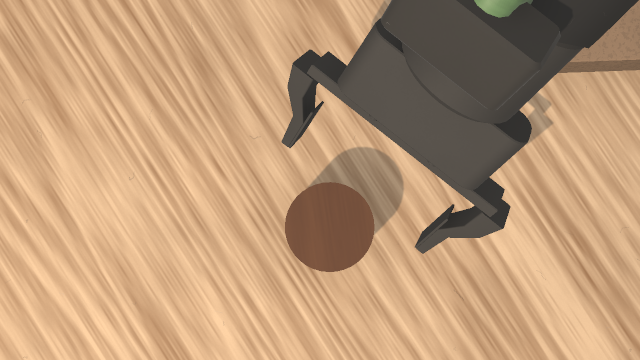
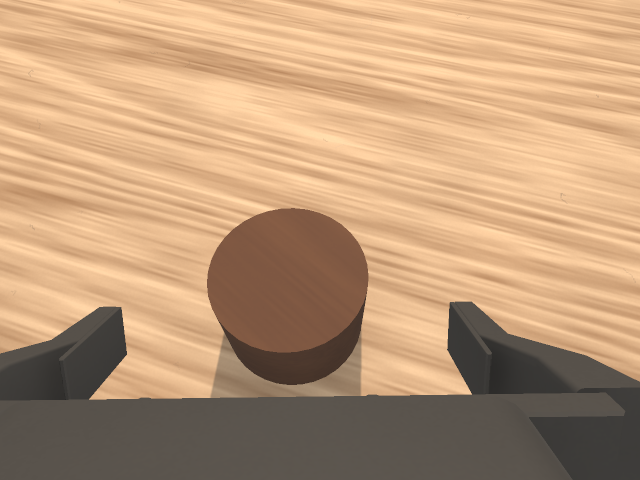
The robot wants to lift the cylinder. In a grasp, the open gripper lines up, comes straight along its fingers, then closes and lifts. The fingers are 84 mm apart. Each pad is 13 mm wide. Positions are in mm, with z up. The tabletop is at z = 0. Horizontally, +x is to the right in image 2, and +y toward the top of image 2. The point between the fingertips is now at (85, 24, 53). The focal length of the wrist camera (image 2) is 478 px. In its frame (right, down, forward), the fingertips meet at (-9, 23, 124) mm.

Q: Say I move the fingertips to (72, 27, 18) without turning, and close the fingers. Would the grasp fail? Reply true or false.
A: true

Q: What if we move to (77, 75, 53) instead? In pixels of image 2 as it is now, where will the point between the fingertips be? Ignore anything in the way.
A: (264, 173)

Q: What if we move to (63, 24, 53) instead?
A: (200, 328)

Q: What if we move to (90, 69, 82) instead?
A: (302, 118)

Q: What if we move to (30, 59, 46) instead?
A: (113, 229)

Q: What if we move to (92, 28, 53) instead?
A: (312, 314)

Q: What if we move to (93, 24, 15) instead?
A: (318, 370)

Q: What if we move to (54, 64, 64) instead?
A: (177, 180)

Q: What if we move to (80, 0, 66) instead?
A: (252, 413)
